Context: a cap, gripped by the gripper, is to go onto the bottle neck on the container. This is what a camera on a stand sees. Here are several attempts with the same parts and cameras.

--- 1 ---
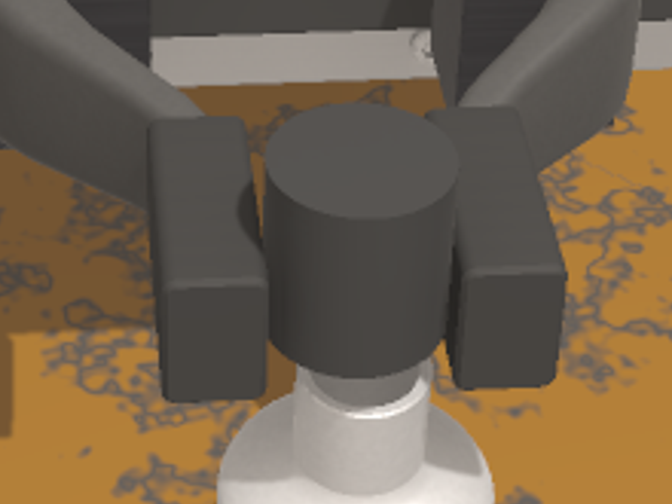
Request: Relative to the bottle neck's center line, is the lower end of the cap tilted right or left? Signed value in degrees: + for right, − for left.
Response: 0.5
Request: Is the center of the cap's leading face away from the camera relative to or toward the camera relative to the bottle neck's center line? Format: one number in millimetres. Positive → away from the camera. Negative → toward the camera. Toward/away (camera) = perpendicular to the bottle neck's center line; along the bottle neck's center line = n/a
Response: 0.8
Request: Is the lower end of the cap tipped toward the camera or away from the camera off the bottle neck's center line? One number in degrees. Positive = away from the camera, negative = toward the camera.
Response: -5.2
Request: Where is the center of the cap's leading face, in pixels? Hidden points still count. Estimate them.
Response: (353, 319)
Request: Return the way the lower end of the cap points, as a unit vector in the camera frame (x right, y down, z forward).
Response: [-0.01, 0.83, 0.56]

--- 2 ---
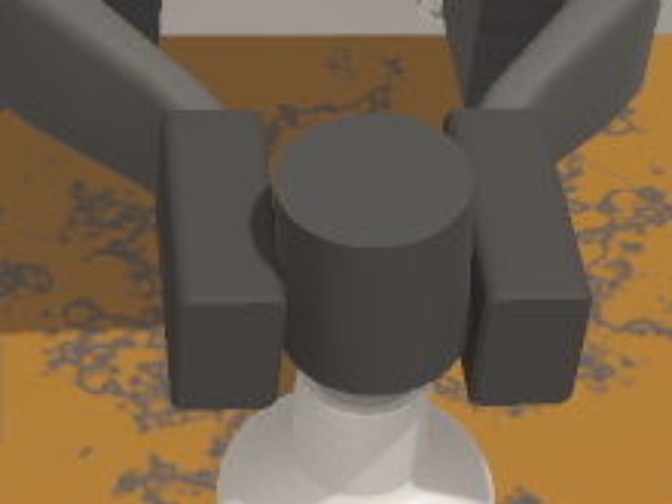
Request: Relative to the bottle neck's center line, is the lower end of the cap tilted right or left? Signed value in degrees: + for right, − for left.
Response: 2.9
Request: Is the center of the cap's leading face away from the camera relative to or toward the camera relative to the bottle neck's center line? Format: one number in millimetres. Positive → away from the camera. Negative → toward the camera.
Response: -2.3
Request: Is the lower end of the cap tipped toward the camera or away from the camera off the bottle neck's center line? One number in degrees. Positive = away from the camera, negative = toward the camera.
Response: 0.4
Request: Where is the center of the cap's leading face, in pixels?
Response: (373, 328)
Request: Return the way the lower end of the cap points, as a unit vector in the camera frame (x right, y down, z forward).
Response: [0.04, 0.77, 0.64]

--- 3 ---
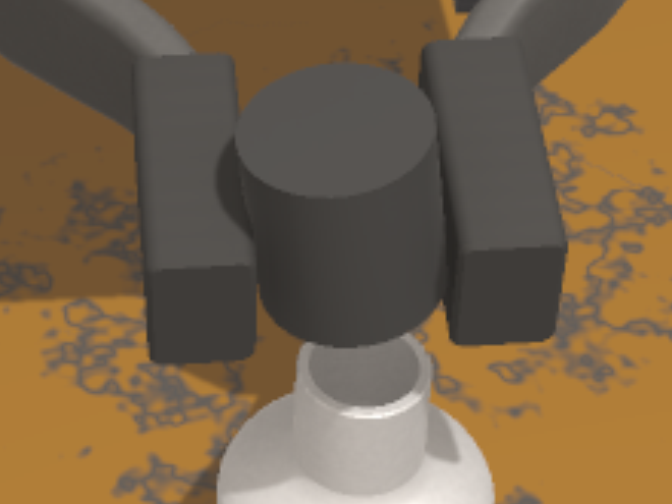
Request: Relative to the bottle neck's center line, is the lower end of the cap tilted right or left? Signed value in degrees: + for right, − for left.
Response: 7.4
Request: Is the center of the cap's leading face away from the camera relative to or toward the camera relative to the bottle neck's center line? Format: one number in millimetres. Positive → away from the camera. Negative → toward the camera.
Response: -0.8
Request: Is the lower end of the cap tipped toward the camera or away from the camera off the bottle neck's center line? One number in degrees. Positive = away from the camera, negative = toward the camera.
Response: 1.1
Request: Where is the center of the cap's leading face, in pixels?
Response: (353, 280)
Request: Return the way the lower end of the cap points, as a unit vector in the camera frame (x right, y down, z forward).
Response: [0.12, 0.76, 0.64]

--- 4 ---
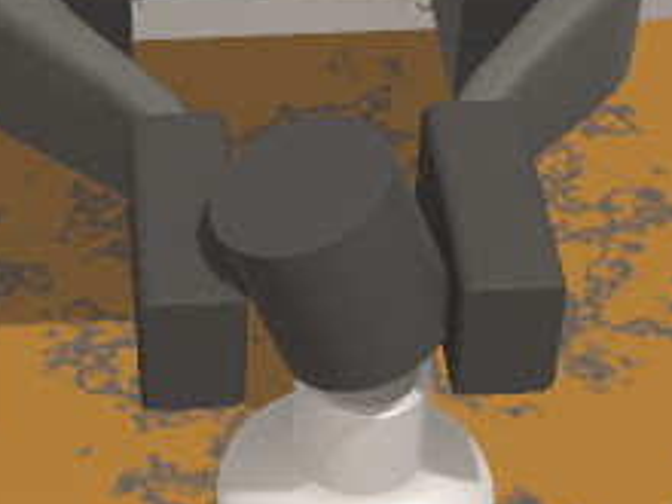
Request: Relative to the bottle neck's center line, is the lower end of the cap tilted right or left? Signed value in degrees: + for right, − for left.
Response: 21.3
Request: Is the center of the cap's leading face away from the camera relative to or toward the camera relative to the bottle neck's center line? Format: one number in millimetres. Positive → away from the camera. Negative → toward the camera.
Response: -0.2
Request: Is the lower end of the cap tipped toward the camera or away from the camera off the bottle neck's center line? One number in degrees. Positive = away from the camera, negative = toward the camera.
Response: 2.4
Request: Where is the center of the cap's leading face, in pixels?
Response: (367, 322)
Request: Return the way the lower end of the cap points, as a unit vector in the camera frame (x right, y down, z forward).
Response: [0.35, 0.72, 0.60]

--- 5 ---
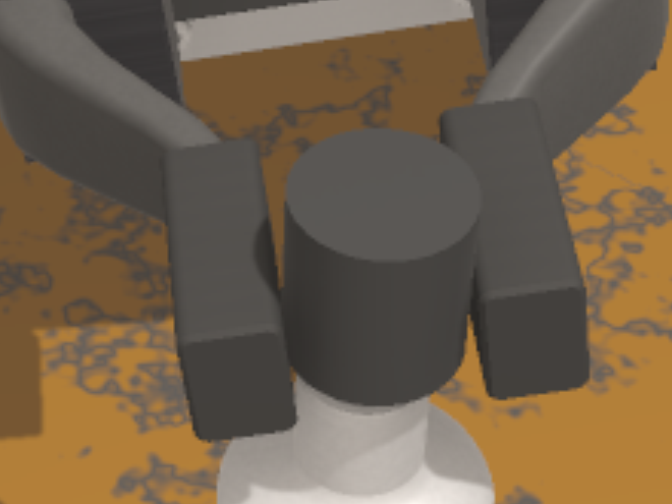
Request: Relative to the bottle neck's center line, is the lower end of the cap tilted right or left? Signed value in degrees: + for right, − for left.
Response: 0.1
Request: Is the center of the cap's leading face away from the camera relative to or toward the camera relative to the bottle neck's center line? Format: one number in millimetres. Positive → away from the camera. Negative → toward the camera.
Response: -0.1
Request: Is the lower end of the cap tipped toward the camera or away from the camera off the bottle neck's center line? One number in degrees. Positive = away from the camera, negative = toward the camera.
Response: 0.1
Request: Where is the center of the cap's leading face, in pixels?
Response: (372, 339)
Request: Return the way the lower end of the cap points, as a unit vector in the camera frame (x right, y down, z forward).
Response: [-0.01, 0.77, 0.64]
